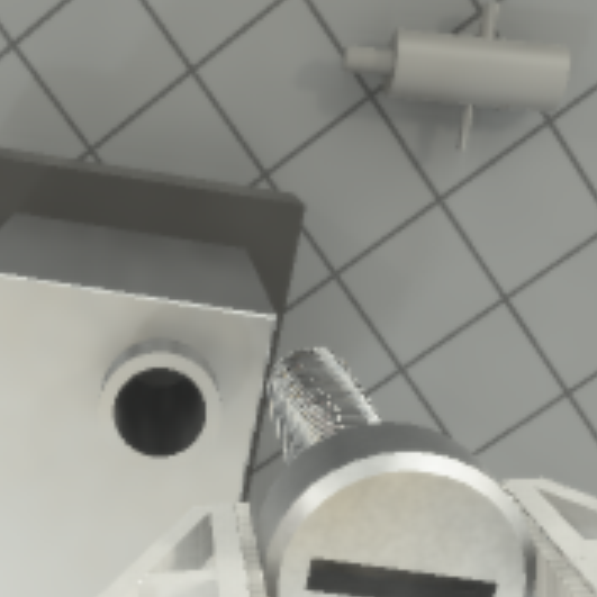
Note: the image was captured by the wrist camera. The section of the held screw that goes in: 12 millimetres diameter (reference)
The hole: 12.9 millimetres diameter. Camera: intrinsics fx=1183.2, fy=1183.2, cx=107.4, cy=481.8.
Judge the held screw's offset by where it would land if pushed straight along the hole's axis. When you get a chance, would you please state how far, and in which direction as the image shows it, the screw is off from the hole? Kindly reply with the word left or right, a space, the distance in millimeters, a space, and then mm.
right 20.6 mm
